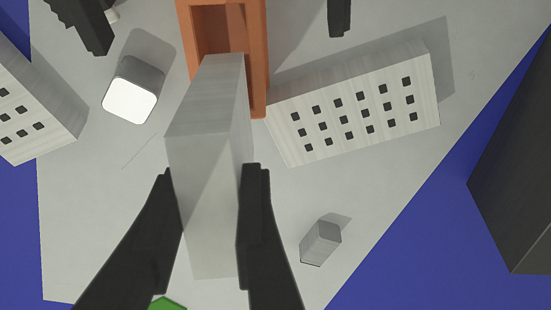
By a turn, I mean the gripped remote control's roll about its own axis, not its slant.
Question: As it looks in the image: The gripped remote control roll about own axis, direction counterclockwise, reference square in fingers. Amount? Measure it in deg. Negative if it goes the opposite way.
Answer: 2.0
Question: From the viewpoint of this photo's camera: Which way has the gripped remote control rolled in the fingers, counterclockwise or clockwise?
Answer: counterclockwise
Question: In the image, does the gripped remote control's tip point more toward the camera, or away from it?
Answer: away
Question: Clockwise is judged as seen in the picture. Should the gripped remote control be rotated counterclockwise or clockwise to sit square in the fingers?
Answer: clockwise
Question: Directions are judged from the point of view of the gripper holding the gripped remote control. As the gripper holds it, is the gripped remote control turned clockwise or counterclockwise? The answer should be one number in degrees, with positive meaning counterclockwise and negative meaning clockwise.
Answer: 2.0
